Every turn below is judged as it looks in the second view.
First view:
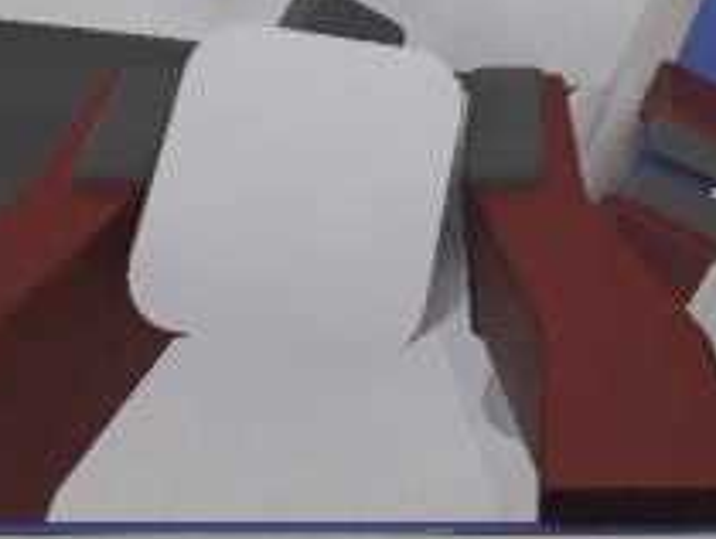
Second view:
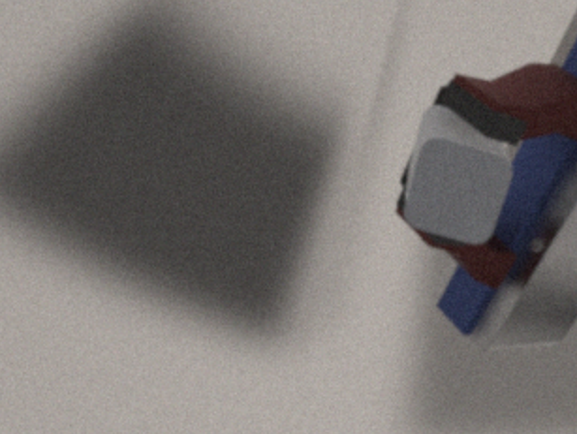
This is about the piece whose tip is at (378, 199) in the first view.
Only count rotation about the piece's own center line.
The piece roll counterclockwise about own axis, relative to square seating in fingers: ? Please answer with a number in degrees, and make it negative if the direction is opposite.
9
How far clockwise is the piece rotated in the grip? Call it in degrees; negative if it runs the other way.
-9
